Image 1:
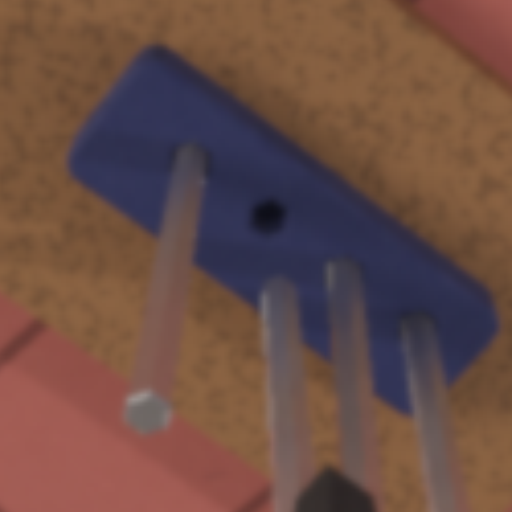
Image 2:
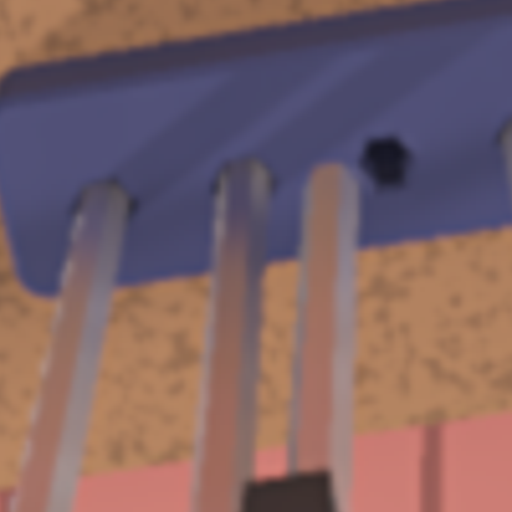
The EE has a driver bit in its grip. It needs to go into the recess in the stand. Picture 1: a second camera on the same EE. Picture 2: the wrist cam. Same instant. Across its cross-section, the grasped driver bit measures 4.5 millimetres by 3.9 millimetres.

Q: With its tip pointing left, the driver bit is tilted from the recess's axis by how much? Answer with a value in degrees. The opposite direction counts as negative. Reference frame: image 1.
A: 2
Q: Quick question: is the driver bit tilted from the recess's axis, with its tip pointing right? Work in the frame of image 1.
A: No
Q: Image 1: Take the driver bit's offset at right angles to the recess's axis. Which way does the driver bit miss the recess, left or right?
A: right
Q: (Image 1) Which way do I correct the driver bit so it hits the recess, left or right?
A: left
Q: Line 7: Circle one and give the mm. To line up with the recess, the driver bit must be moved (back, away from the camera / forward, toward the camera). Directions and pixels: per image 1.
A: Forward, toward the camera, 5.3 mm
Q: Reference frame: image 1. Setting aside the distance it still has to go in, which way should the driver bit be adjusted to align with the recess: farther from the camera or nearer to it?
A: Nearer
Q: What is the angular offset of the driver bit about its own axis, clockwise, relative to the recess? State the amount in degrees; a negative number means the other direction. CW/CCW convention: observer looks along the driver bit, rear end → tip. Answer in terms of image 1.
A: 0
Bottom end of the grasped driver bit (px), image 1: [278, 290]
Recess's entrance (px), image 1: [268, 219]
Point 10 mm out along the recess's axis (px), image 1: [267, 246]
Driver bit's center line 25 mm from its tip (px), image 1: [285, 374]
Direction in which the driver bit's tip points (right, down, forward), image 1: [-0.04, -0.37, 0.93]
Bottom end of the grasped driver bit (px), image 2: [331, 184]
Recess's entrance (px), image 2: [386, 163]
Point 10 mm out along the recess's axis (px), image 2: [388, 206]
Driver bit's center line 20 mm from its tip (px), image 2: [326, 290]
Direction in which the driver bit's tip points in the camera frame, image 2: [0.03, -0.41, 0.91]
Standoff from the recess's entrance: 11.5 mm
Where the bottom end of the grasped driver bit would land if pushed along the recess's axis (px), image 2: [330, 135]
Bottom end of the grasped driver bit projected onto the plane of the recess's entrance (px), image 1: [279, 257]
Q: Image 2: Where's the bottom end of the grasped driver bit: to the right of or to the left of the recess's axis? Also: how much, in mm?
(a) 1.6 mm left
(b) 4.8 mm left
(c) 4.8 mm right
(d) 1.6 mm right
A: b
